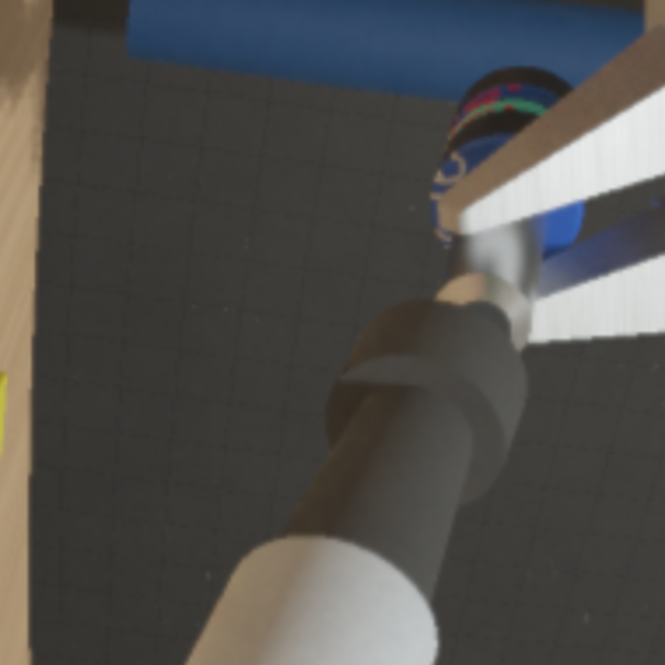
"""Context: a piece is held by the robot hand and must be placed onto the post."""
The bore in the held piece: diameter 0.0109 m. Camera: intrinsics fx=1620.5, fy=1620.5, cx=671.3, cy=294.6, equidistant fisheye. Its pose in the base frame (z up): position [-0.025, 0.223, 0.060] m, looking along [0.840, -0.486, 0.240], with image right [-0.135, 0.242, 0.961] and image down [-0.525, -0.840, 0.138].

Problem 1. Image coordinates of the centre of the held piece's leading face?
x=441, y=374
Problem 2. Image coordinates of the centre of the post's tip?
x=480, y=328
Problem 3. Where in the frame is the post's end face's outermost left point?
x=449, y=321
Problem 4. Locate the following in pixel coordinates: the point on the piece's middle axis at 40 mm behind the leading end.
x=324, y=637
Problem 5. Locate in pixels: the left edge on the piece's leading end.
x=357, y=349
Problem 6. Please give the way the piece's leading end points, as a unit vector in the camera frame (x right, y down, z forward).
[0.12, -0.49, 0.86]
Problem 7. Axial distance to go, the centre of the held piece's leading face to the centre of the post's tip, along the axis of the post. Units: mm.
3.9 mm
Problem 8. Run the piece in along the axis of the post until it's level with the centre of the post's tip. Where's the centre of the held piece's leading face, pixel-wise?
x=445, y=356
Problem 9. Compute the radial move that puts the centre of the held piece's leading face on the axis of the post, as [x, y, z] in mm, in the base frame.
[-0.1, 4.0, 2.9]
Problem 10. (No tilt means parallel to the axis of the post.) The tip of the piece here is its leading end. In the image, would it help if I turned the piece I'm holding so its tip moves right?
No
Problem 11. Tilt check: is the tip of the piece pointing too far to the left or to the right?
right
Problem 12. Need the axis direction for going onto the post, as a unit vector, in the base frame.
[0.99, -0.09, 0.15]
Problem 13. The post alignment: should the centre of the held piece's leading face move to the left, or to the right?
right
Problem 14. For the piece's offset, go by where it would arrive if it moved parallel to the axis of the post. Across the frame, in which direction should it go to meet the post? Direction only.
right
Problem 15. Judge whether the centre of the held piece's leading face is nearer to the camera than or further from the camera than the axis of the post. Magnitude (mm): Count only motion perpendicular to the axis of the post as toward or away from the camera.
further, 4.0 mm
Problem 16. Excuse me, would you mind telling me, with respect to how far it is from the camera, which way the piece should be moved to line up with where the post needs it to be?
Nearer the camera
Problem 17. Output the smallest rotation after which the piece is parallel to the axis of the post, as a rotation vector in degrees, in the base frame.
[1, 6, -6]
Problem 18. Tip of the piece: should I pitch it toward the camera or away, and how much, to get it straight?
Away, 6.3°
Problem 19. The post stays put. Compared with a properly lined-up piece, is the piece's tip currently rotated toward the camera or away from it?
The tip is rotated 6.3° toward the camera.
